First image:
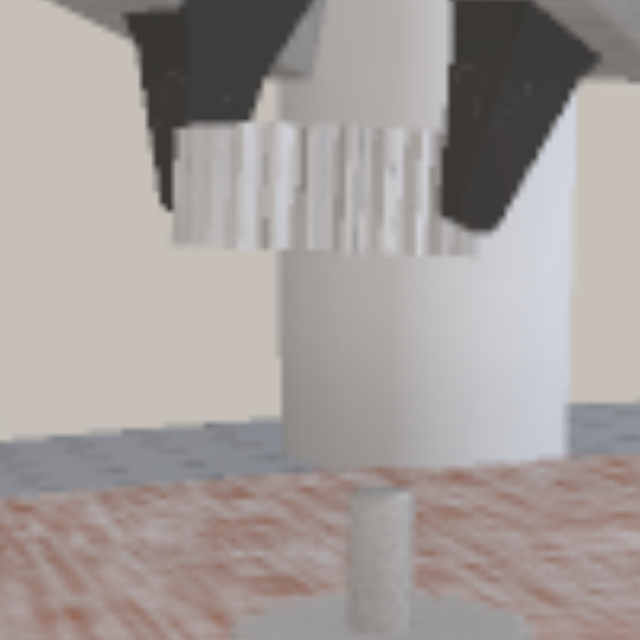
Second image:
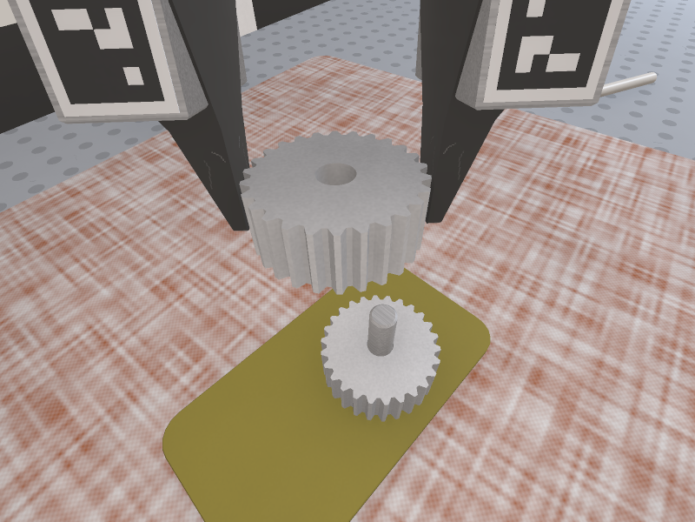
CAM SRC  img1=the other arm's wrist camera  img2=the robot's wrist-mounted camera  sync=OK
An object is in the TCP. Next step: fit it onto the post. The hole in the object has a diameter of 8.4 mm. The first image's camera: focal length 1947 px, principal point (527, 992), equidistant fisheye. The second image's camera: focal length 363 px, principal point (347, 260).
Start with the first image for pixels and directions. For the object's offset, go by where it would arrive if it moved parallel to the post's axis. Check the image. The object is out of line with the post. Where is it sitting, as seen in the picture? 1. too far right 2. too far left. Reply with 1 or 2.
2

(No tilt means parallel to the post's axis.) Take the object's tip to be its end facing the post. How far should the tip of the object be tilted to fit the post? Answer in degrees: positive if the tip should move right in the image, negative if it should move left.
+3°

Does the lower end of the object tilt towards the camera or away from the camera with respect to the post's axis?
towards

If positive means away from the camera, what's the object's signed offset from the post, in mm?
+10.4 mm

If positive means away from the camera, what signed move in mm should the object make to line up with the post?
-10.4 mm
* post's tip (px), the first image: (381, 490)
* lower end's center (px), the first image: (323, 250)
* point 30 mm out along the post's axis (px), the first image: (383, 246)
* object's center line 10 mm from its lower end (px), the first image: (327, 171)
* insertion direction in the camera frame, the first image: [-0.02, 0.90, 0.43]
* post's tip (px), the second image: (383, 314)
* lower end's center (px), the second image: (338, 230)
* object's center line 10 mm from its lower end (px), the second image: (336, 194)
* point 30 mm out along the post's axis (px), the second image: (392, 240)
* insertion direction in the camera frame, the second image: [0.01, 0.65, 0.76]
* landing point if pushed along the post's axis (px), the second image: (341, 301)
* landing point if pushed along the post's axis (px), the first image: (323, 475)
